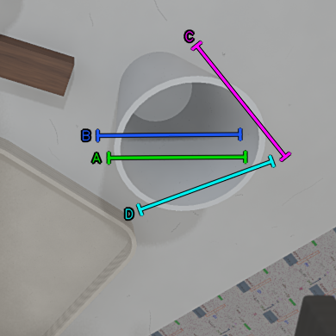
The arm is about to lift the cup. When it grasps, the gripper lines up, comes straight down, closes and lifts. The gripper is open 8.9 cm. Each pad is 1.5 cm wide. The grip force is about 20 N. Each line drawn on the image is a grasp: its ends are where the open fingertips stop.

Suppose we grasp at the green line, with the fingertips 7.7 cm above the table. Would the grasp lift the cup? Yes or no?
Yes
